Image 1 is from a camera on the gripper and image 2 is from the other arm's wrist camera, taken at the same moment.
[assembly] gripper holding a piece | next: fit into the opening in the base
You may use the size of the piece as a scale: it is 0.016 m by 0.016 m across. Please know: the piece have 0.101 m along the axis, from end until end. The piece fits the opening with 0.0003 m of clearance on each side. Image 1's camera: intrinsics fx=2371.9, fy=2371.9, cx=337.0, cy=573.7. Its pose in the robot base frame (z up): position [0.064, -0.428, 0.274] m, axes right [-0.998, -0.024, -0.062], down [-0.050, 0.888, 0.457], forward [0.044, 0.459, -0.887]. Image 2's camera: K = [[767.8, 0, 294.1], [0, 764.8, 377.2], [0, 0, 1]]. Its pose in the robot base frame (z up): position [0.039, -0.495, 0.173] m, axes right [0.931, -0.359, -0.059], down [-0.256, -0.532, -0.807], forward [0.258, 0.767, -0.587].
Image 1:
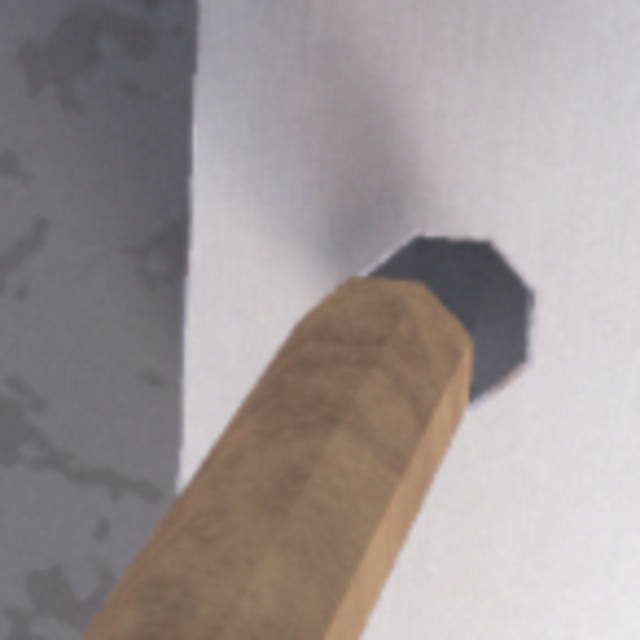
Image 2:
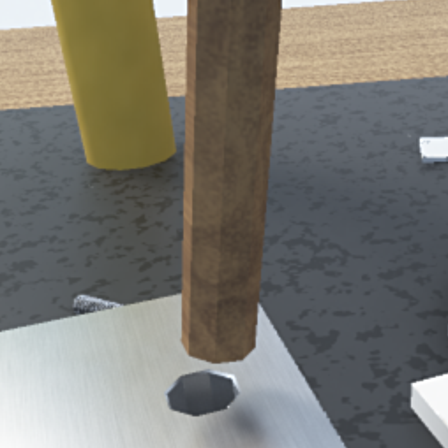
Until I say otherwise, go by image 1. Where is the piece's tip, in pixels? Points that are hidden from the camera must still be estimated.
(383, 362)
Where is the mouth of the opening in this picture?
(444, 322)
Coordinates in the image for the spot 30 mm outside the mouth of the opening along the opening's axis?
(437, 452)
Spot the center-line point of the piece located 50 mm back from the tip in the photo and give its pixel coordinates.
(238, 617)
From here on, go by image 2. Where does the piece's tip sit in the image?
(218, 344)
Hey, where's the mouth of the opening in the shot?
(202, 391)
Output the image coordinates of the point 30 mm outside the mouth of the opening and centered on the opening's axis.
(184, 283)
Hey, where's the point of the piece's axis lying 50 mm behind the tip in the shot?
(228, 128)
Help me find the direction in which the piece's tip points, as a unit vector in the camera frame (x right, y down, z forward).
[-0.09, 0.84, 0.53]
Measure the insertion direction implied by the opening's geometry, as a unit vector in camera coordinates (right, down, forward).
[0.06, 0.81, 0.59]
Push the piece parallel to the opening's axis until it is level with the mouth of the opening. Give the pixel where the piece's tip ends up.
(224, 387)
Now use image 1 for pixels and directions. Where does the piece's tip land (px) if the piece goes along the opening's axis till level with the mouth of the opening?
(389, 312)
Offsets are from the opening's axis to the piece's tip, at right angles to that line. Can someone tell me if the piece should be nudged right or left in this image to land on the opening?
It should be nudged right.
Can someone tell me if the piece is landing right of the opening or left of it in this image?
It's landing left of it.
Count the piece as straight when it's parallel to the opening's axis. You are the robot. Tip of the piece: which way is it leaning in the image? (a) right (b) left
a
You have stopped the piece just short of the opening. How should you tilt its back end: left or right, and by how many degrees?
Right, 10°
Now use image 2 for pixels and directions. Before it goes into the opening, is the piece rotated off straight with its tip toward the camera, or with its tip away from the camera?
It's rotated with its tip toward the camera.
